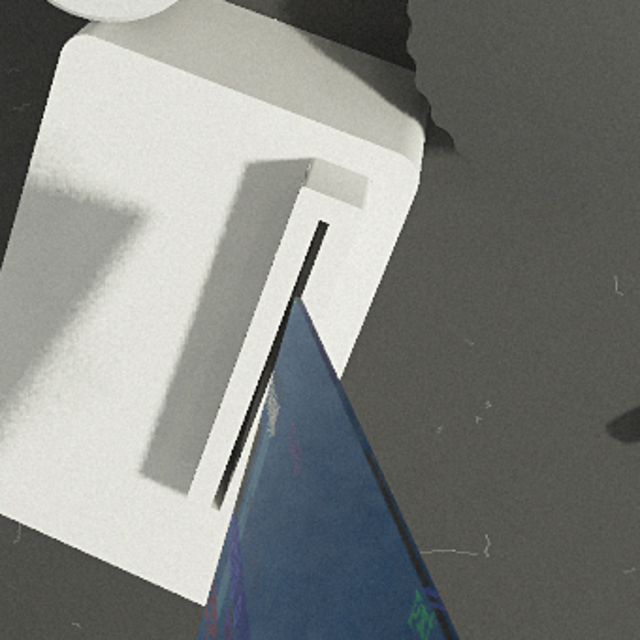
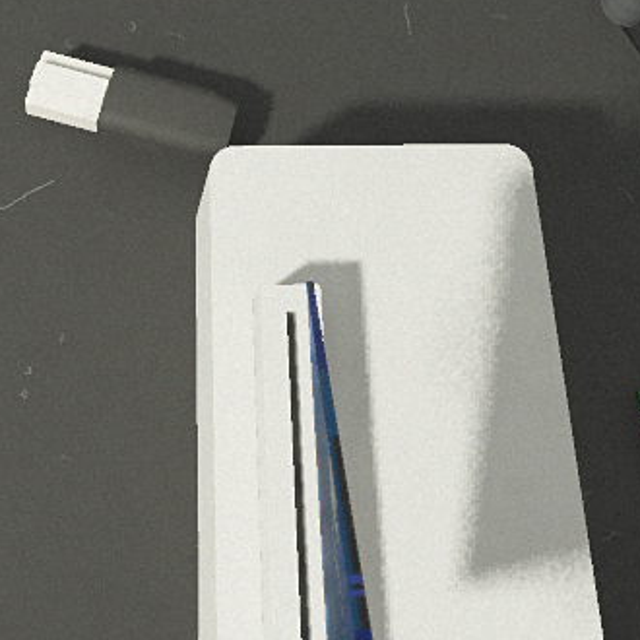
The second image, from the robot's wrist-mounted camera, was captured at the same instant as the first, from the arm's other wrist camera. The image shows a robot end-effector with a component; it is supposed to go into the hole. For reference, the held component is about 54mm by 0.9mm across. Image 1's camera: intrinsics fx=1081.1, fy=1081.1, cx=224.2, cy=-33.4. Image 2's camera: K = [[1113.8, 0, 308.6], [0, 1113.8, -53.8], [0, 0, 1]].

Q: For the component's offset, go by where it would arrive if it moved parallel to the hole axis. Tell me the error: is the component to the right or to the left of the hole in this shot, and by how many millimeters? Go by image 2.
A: To the left, 1 millimeter

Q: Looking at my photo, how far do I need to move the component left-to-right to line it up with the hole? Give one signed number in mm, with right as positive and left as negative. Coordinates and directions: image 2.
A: +1 mm

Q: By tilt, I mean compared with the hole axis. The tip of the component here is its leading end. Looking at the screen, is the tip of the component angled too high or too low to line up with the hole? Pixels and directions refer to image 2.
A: Too high

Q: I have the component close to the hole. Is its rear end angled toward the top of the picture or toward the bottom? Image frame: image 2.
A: Bottom

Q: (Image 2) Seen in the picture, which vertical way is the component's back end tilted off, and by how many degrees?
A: Down, 23°

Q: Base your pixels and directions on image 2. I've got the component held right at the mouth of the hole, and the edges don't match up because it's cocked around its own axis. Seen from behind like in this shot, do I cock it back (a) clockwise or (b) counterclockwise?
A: a

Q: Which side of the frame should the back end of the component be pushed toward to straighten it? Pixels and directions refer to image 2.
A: Right

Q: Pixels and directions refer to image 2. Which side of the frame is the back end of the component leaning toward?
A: Left

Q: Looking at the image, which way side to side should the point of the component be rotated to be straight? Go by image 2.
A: Left
